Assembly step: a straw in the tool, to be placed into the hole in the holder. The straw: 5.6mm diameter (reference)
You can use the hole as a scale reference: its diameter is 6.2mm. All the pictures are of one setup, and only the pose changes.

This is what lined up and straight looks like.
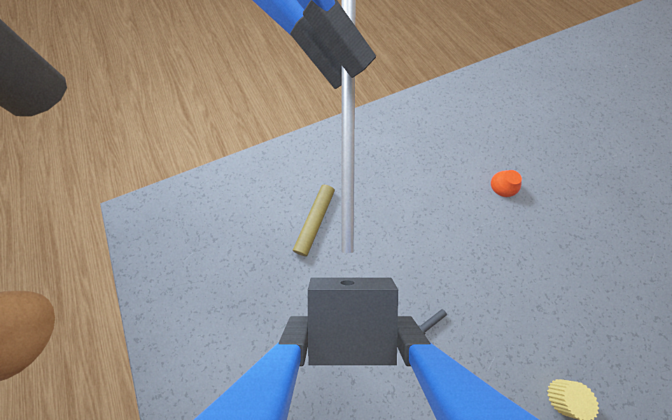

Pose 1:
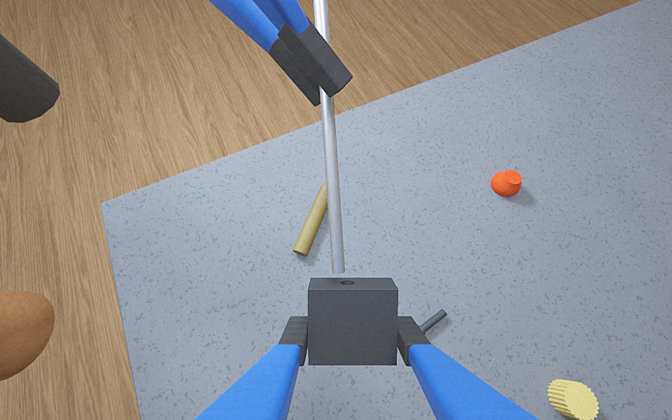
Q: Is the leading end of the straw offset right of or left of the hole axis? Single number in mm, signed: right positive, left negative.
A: -3.8
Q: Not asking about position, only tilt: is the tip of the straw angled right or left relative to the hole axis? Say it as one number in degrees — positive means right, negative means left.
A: 4
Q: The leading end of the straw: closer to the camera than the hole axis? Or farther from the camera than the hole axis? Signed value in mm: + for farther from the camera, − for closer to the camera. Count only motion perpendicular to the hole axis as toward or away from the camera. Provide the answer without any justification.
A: -3.9
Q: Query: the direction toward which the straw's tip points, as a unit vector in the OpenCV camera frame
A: [0.07, 1.00, 0.07]

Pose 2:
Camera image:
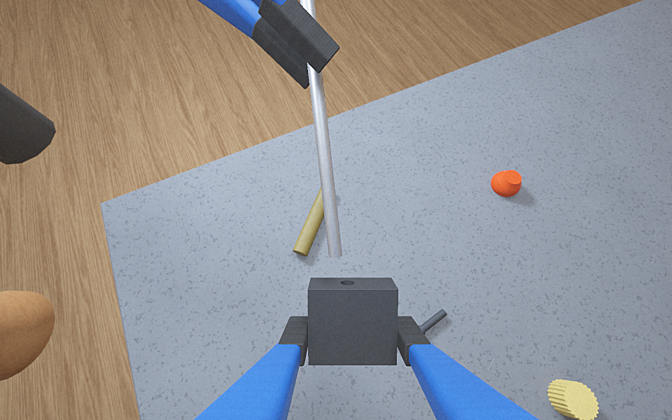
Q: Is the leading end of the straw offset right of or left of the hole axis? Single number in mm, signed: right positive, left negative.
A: -5.0
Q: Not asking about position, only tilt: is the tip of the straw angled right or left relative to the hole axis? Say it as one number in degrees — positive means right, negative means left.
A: 6
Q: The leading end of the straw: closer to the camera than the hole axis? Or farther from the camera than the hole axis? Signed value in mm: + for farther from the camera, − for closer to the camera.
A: -9.3
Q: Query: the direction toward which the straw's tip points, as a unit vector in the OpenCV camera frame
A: [0.11, 0.99, 0.04]

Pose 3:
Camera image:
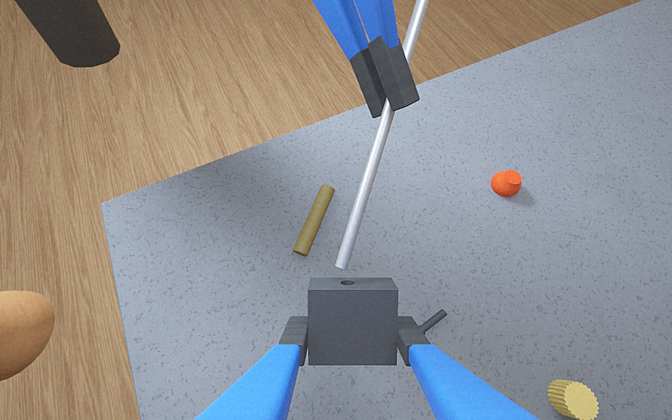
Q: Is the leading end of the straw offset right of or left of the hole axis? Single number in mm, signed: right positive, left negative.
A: -2.8
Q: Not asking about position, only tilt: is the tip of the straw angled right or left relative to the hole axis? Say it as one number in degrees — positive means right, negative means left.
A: -17
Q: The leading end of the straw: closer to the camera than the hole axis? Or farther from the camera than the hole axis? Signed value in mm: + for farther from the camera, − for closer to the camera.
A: -0.4
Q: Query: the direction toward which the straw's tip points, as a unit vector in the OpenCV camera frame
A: [-0.30, 0.95, -0.04]

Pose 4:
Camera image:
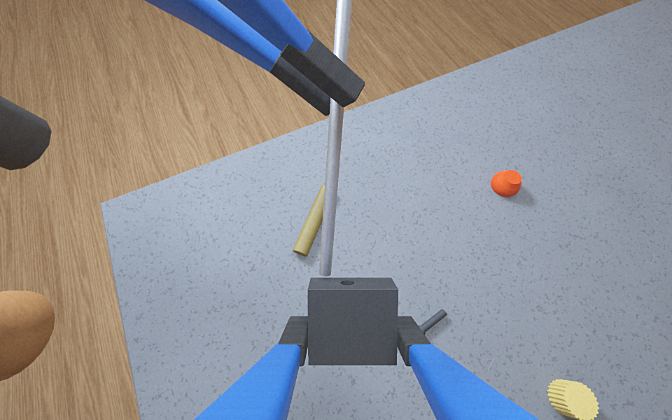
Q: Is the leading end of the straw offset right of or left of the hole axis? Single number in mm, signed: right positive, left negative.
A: -10.1
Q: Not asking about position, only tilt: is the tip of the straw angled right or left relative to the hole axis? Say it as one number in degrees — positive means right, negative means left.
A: -4
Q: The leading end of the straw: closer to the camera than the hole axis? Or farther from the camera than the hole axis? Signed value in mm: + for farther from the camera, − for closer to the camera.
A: 5.2
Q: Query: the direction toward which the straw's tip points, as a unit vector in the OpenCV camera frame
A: [-0.07, 0.96, 0.25]
